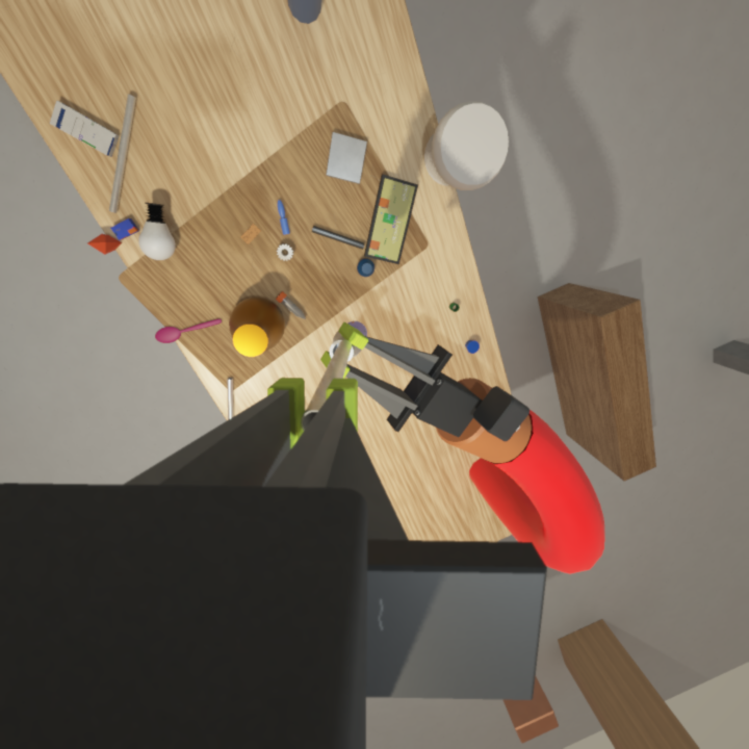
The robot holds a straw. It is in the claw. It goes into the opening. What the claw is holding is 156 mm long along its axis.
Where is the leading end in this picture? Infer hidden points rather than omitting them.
[345, 346]
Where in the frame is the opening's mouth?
[341, 351]
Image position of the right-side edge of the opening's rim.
[350, 351]
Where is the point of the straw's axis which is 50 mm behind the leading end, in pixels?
[339, 360]
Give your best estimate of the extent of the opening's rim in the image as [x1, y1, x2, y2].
[332, 343, 350, 360]
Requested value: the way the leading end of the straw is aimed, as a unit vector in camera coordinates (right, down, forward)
[-0.02, -0.24, 0.97]
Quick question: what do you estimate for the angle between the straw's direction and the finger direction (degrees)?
2.9°
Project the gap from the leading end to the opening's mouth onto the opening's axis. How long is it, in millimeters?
Unclear when looking along the axis: roughly 0 to 18 mm. A side view would settle it.
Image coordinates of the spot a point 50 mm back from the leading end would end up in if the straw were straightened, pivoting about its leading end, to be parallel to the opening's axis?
[337, 356]
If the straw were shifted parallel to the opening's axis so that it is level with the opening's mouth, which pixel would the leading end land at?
[346, 345]
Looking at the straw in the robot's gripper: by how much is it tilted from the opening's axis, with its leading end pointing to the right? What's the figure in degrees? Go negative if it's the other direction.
-1.5
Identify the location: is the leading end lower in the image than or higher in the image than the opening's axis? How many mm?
higher, 5 mm
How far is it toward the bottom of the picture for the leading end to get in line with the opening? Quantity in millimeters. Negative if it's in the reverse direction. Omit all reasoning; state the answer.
5
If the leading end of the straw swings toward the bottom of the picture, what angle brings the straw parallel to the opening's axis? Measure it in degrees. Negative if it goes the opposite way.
2.5
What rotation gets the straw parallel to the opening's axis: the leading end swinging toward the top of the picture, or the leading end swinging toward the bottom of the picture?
down
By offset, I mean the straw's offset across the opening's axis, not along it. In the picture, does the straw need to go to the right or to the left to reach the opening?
It needs to go to the left.
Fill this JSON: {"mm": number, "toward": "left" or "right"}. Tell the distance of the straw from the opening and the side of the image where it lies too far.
{"mm": 4, "toward": "right"}
